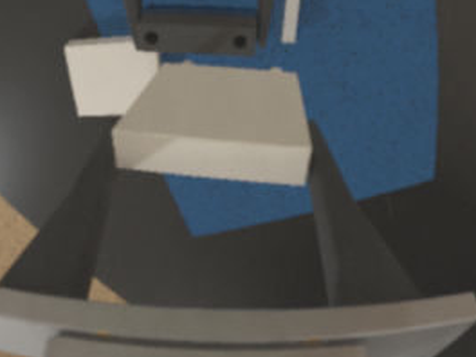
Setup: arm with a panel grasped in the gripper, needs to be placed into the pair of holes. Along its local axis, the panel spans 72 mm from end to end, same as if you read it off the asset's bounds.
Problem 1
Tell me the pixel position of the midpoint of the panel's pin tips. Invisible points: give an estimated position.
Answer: (231, 69)
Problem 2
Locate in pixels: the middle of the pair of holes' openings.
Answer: (195, 39)
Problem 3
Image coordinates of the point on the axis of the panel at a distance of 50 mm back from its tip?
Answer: (218, 121)
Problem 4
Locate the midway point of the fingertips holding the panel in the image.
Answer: (214, 129)
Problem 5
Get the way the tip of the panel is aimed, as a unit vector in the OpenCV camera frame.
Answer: [0.12, -0.43, 0.89]
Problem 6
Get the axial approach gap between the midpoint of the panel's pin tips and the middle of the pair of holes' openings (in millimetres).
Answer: 1.4 mm
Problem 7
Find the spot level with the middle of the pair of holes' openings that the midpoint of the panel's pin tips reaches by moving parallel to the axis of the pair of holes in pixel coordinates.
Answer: (231, 68)
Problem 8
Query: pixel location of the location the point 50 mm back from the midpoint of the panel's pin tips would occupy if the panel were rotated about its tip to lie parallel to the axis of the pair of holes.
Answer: (226, 139)
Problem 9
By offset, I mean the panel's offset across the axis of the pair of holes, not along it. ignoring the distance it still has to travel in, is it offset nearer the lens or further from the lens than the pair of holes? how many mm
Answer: further from the lens, 9.7 mm
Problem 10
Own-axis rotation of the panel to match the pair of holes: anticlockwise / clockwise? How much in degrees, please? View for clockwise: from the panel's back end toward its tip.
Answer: 0°
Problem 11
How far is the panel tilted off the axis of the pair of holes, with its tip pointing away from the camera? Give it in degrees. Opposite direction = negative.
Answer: 6
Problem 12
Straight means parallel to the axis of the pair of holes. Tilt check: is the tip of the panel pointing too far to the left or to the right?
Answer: right
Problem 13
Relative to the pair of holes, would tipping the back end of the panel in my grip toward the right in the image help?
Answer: Yes
